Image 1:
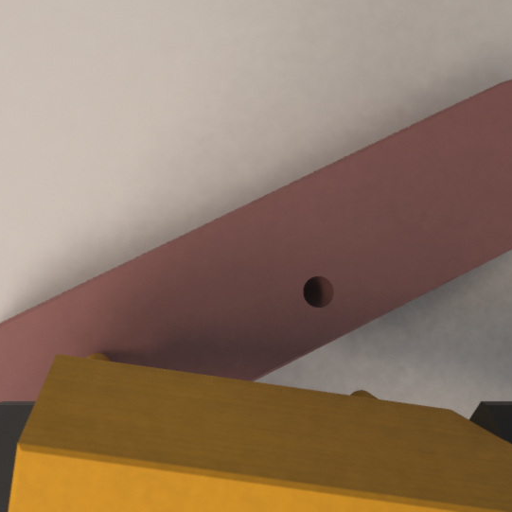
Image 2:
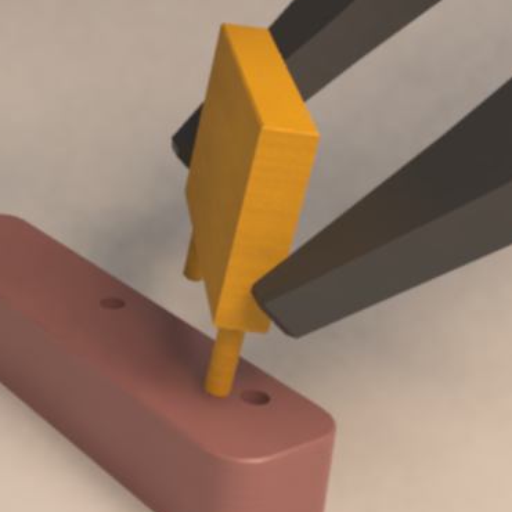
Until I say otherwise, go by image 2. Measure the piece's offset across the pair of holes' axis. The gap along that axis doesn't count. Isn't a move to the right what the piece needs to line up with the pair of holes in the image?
No

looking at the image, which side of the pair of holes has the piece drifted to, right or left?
right

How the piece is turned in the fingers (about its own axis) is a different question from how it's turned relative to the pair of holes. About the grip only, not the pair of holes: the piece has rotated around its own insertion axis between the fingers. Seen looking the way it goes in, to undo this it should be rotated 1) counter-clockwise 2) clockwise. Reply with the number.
1

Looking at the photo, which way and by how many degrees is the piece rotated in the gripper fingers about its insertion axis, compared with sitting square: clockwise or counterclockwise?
clockwise, 8°

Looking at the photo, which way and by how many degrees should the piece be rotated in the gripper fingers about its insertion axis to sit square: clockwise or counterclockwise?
counterclockwise, 8°

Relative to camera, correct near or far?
Near

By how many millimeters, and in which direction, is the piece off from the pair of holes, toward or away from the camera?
4.5 mm away from the camera

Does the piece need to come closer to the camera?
Yes.

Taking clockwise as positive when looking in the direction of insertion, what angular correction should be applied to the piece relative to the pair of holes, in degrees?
-34°

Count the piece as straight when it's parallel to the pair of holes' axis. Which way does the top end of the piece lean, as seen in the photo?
Right

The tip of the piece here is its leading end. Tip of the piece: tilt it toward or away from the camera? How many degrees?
Toward, 2°

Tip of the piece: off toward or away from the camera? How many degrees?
Away, 2°

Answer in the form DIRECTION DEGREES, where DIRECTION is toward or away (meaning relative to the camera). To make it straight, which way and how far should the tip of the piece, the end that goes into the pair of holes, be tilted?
toward 2
